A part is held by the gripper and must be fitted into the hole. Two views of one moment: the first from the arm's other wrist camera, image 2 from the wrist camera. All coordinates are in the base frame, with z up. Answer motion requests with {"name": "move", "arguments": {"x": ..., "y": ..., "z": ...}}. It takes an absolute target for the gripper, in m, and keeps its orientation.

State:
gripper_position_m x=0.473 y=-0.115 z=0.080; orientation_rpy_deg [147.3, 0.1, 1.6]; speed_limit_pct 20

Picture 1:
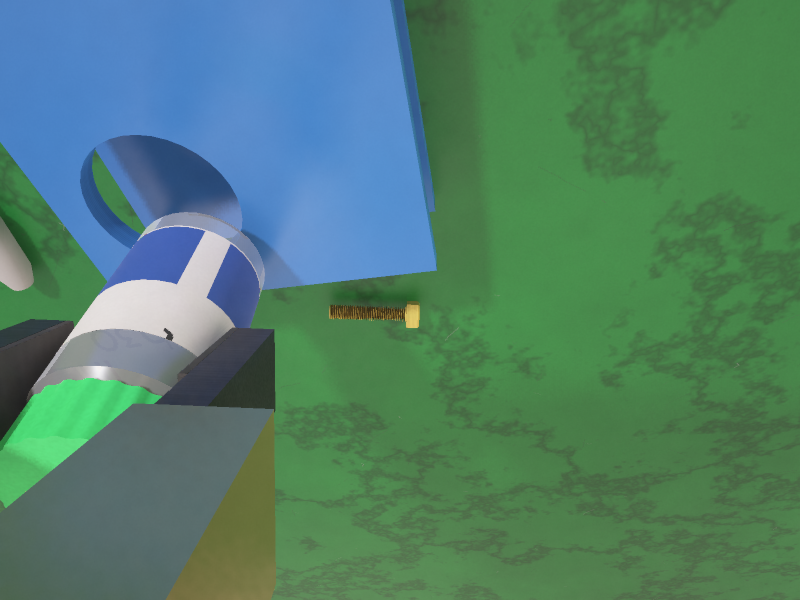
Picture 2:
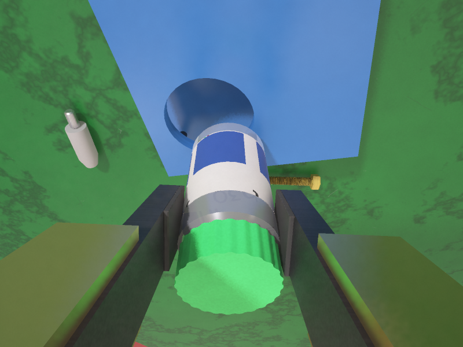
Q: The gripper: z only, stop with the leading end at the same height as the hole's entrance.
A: {"name": "move", "arguments": {"x": 0.473, "y": -0.115, "z": 0.074}}

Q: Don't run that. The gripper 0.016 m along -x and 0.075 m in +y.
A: {"name": "move", "arguments": {"x": 0.457, "y": -0.040, "z": 0.080}}
